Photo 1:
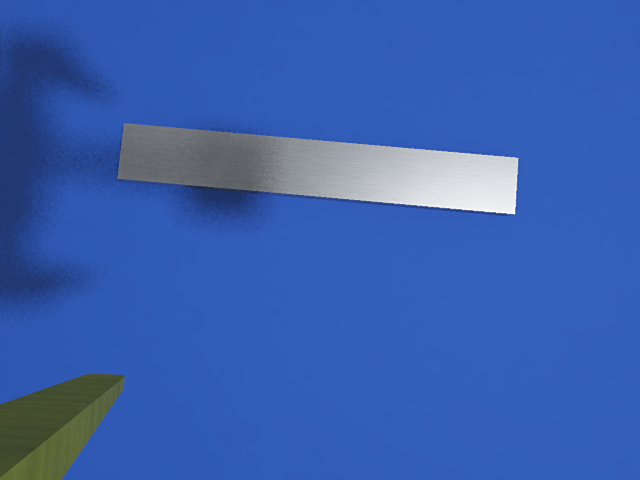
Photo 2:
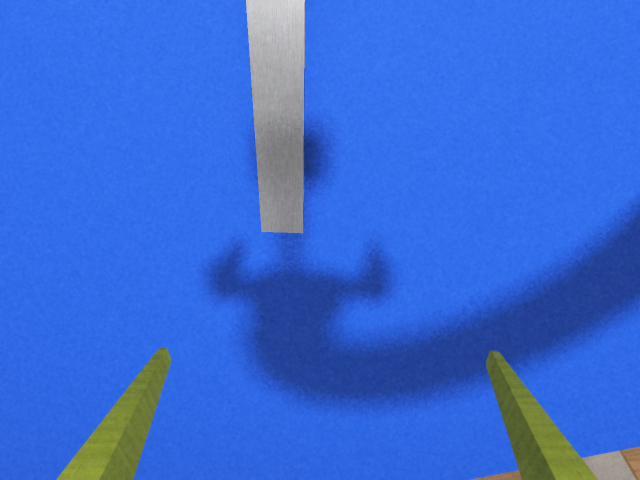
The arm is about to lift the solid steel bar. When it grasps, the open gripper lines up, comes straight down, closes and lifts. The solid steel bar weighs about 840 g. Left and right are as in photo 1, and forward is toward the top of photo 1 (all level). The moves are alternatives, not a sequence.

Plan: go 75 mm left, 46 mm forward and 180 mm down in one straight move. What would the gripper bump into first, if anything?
Nothing

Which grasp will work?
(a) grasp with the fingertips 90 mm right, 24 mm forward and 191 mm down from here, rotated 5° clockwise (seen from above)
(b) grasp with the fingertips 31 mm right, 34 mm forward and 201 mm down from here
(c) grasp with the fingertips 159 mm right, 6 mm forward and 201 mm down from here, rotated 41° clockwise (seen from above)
(b)
